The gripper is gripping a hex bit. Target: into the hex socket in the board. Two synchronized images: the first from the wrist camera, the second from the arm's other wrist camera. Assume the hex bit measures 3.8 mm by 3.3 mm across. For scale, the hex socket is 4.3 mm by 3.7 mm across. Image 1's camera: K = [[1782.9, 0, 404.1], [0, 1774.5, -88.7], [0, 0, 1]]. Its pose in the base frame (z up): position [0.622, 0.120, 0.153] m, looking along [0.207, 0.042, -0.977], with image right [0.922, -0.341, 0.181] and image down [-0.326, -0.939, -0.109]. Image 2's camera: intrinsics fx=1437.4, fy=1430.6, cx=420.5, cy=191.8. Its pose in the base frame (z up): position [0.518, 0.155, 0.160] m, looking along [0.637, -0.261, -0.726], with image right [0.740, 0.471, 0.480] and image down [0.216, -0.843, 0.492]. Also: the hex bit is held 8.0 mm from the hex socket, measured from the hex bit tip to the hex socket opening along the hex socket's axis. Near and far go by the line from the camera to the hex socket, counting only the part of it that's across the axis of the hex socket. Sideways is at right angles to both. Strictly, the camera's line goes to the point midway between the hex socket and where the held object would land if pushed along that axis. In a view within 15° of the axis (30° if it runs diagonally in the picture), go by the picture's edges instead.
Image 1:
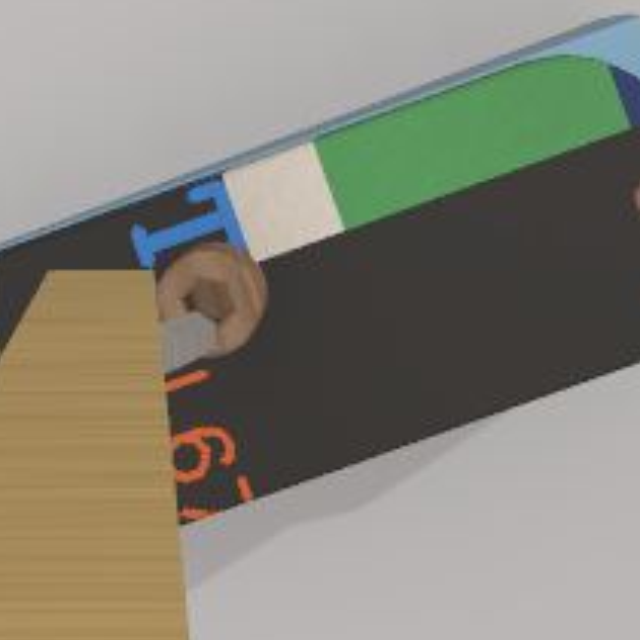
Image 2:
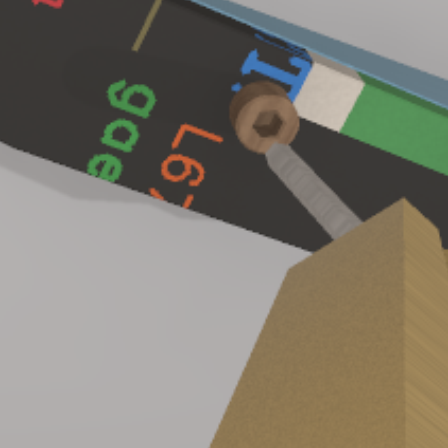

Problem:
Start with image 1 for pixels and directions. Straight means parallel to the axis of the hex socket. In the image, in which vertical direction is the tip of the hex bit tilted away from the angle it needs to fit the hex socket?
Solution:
Down
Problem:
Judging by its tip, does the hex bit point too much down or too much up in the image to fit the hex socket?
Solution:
down
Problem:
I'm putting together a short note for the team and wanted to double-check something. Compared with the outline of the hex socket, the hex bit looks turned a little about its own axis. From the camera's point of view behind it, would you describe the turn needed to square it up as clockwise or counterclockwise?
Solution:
Counterclockwise
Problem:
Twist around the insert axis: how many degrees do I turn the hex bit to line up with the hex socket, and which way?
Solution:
19°, counterclockwise
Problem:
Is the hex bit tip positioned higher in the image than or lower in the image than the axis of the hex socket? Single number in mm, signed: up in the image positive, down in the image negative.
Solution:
-1
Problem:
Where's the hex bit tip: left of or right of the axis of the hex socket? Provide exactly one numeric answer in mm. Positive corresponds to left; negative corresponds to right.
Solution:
0
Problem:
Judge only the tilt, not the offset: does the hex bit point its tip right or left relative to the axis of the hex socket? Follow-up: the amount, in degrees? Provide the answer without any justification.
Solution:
3° right
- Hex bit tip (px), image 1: (195, 335)
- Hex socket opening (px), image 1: (206, 305)
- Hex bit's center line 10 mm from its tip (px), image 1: (168, 346)
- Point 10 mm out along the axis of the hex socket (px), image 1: (187, 329)
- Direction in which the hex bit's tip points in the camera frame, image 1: [0.08, 0.15, 0.98]
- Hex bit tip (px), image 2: (277, 154)
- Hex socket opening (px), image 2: (268, 125)
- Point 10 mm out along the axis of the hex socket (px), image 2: (284, 155)
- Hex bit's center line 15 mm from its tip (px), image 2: (310, 190)
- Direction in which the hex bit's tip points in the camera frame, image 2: [-0.36, -0.32, 0.88]
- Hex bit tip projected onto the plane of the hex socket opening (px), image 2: (265, 131)
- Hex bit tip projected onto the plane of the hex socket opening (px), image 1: (210, 315)
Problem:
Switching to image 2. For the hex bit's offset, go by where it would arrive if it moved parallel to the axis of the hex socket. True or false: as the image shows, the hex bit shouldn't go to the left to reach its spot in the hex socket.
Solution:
True
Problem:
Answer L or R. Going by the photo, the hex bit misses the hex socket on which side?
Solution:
L
